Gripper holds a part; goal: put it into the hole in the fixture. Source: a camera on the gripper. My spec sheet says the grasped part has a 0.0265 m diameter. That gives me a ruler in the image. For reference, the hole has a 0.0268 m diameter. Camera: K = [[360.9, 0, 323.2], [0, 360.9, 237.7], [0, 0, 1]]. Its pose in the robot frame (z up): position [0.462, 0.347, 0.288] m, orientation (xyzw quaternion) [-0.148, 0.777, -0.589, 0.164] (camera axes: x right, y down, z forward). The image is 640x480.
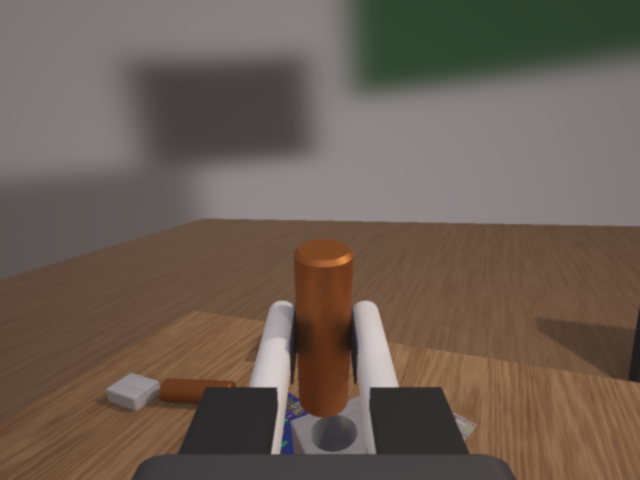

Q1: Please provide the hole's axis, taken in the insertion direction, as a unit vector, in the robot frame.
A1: [0.00, 0.00, -1.00]
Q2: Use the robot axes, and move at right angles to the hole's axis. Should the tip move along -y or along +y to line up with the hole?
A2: -y
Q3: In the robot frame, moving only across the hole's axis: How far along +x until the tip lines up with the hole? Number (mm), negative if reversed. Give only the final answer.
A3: -1.4
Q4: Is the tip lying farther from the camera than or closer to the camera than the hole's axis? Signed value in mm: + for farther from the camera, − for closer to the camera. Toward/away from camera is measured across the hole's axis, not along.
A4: -4.3
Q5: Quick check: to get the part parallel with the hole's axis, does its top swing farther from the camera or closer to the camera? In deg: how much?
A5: 9 degrees farther
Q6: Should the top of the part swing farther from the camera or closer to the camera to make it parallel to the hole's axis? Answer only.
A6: farther
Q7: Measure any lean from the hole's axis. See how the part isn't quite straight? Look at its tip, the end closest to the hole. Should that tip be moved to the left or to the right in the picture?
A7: Right
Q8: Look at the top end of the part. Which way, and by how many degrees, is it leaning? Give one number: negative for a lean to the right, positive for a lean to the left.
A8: -4°
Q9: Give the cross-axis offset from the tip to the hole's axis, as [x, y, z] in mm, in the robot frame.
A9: [-1.4, -5.7, 0.0]
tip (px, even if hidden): [323, 399]
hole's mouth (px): [333, 432]
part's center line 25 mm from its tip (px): [323, 362]
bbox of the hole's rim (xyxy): [310, 415, 357, 451]
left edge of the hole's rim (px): [310, 434]
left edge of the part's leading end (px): [302, 400]
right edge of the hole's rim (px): [357, 429]
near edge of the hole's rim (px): [335, 451]
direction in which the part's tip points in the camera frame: [0.00, 0.92, 0.39]
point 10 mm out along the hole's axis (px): [332, 417]
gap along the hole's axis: 25.7 mm
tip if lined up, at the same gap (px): [330, 393]
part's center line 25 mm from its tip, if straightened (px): [319, 358]
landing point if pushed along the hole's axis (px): [327, 439]
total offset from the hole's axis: 5.8 mm
